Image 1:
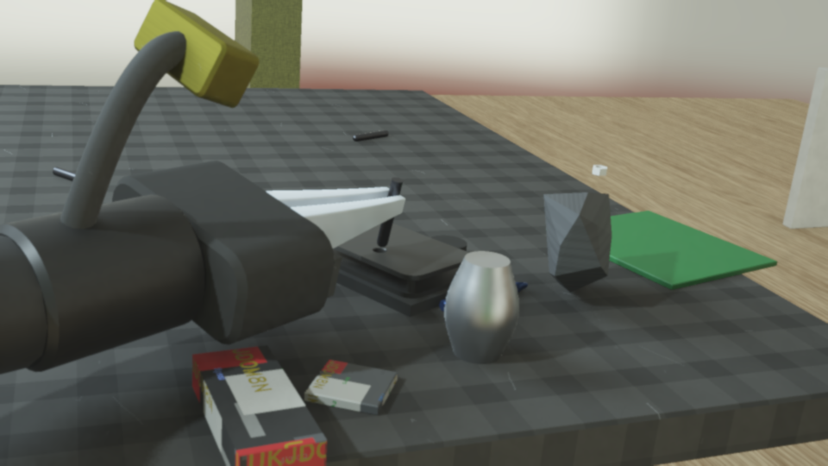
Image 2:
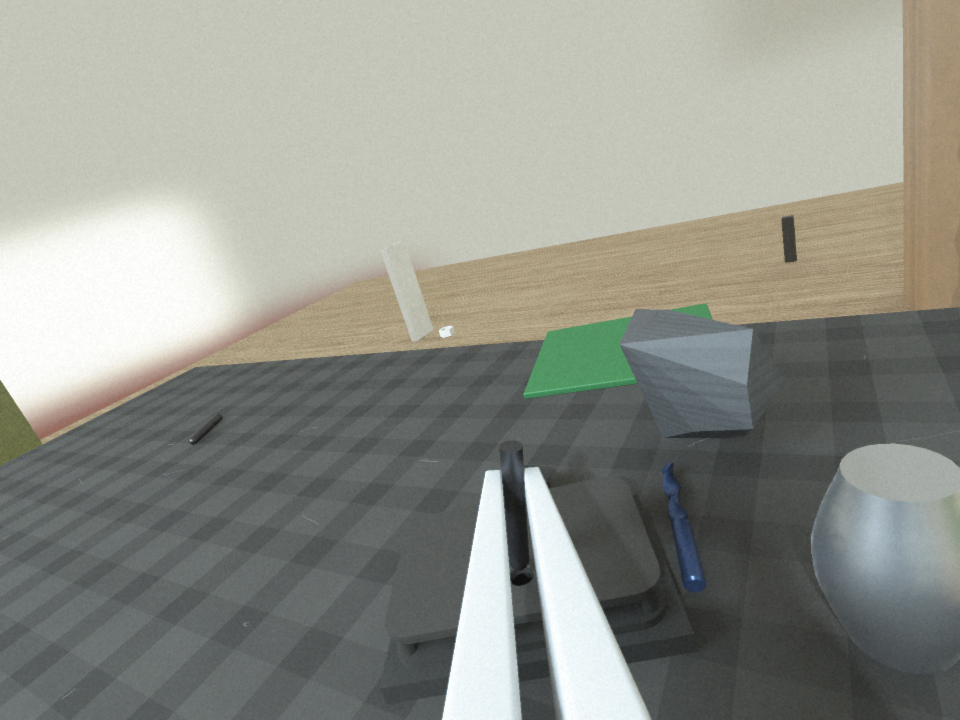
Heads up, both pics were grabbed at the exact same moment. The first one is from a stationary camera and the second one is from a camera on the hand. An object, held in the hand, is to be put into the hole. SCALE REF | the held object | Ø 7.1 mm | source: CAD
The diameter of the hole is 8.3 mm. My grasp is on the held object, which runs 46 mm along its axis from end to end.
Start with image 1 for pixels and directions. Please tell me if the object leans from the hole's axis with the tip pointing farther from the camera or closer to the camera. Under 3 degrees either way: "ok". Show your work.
Tip at [381, 246]
30 mm back along its center line: [391, 203]
If it were straight, that would be at [384, 200]
The difference has a component of 1.9 px closer to the camera
At about 0.5 px/mm, that's 1.9 / 0.5 = 3.8 mm
Its upper end leans asin(3.8 / 30) = 7° that way, so its tip points farther from the camera
Answer: farther

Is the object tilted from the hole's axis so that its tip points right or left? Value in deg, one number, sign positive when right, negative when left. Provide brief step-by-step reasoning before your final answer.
Tip at [381, 246]
30 mm back along its center line: [391, 203]
If it were straight, that would be at [384, 200]
The difference has a component of 7.3 px right
At about 1.66 px/mm, that's 7.3 / 1.66 = 4.4 mm
Its upper end leans asin(4.4 / 30) = 8° that way, so its tip points left
Answer: -8

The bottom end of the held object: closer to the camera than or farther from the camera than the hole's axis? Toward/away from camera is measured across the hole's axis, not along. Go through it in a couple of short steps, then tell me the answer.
Image 1: tip at [381, 246], hole at [379, 250]
Image 2: tip at [519, 567], hole at [521, 575]
Let g be the gap along the axis, d the offset away from image 1's camera, and s the offset to the right in image 1
s ≈ 0.8 mm
In image 1 it looks 2.3 mm out along the axis: 0.94 g + 0.35 d = 2.3
In image 2 it looks 0.1 mm across the axis (right is positive): -0.54 d + 0.84 s = 0.1
Solving: g = 2.1 mm, d = 1.1 mm
Answer: farther
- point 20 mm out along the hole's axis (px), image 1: [381, 219]
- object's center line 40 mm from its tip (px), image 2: [512, 462]
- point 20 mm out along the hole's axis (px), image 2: [505, 526]
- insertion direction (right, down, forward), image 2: [0.27, 0.90, 0.34]
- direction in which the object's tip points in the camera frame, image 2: [0.08, 0.93, 0.35]
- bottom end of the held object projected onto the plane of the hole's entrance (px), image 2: [520, 572]
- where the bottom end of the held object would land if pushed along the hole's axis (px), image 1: [381, 249]
